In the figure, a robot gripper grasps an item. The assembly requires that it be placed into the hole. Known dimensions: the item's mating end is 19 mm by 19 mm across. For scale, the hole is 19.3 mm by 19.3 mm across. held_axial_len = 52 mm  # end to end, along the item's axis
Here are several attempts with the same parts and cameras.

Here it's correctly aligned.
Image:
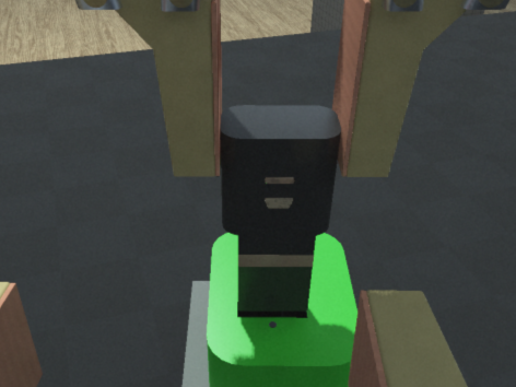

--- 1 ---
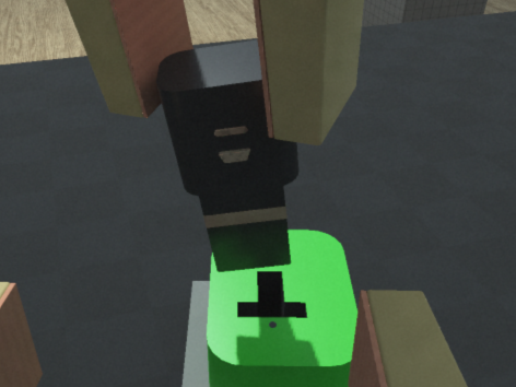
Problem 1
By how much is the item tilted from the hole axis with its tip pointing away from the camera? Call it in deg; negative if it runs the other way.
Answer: +7

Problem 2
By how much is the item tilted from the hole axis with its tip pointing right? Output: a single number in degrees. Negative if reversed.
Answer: +7

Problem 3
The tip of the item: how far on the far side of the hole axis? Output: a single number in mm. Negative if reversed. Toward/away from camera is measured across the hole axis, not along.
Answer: -0.4
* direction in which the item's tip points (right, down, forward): [0.14, 0.70, 0.70]

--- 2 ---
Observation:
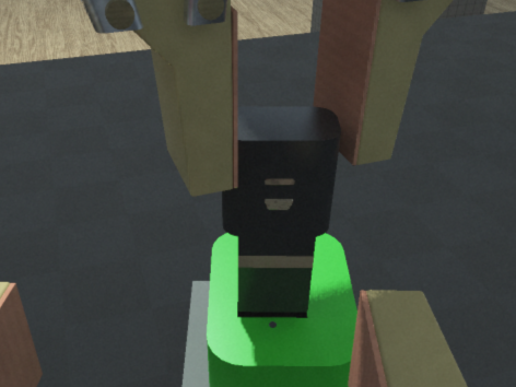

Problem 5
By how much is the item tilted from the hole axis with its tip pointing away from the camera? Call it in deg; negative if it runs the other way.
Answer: 0

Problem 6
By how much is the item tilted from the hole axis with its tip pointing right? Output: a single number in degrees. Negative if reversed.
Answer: 0

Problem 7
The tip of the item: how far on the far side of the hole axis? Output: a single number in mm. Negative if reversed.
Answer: 0.0
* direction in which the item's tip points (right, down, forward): [0.00, 0.78, 0.62]

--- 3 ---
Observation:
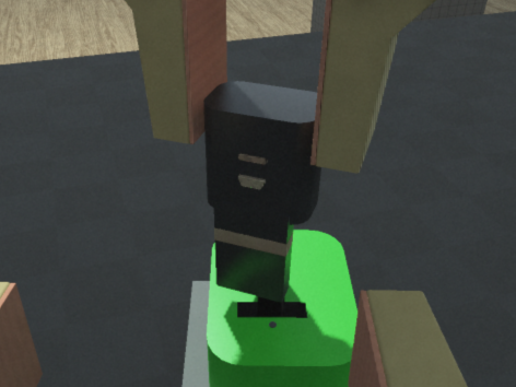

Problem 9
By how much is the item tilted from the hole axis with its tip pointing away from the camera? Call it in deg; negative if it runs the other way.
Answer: 0

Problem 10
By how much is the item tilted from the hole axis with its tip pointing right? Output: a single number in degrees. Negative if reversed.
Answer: 0

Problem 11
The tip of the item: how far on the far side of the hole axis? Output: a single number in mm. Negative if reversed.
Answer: +1.4
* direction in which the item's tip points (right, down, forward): [0.00, 0.78, 0.62]

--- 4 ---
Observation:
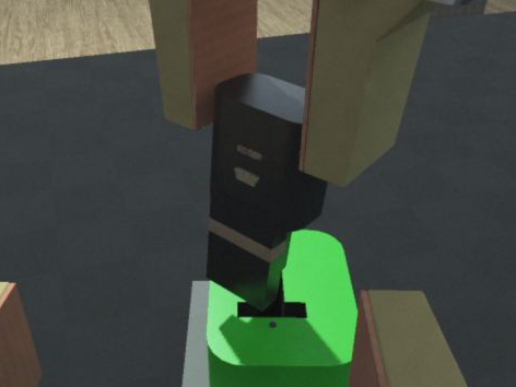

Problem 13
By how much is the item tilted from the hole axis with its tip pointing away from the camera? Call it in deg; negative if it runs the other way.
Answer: -2

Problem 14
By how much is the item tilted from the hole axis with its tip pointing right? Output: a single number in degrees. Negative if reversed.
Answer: -4

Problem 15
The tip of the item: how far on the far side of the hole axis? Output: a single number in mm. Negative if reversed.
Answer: -4.1
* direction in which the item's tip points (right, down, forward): [-0.07, 0.79, 0.61]

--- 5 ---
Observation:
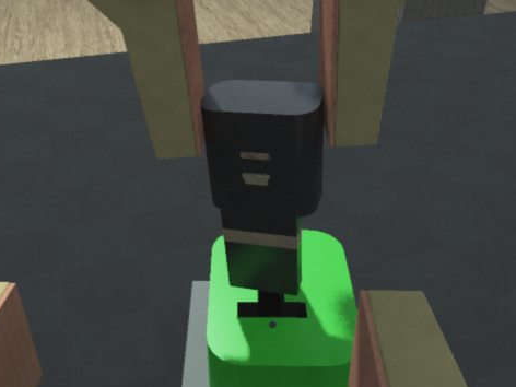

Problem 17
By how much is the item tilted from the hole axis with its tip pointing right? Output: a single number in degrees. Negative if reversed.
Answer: +5

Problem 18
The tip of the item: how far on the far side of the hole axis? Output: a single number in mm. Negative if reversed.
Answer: +2.1
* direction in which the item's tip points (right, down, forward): [0.08, 0.78, 0.62]

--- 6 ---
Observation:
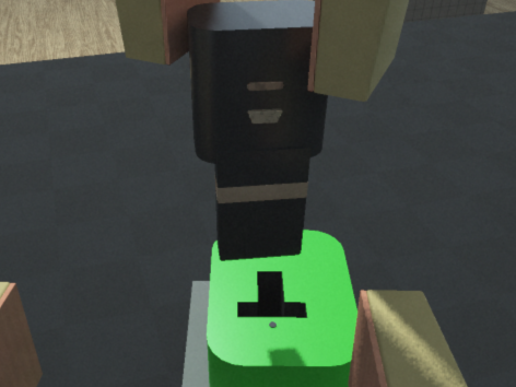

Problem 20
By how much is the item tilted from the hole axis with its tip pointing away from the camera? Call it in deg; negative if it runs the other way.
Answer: 0

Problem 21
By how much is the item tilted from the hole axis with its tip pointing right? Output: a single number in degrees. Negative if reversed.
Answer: 0

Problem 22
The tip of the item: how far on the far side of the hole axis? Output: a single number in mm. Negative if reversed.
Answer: -8.9
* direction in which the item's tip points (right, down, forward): [0.00, 0.78, 0.62]

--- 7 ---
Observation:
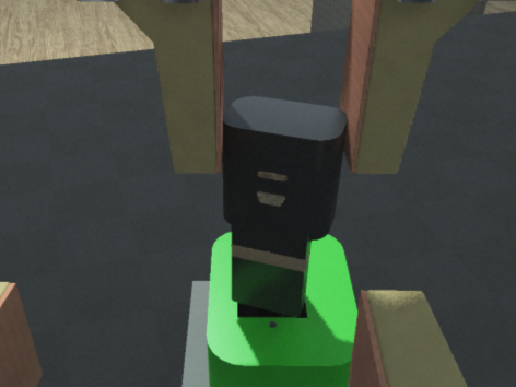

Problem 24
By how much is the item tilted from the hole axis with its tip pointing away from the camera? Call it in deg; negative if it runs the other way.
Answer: 0

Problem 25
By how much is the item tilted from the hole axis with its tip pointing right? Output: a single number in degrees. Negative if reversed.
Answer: 0

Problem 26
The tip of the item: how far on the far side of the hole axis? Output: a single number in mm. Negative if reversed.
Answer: -1.6
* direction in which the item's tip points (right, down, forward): [0.00, 0.78, 0.62]
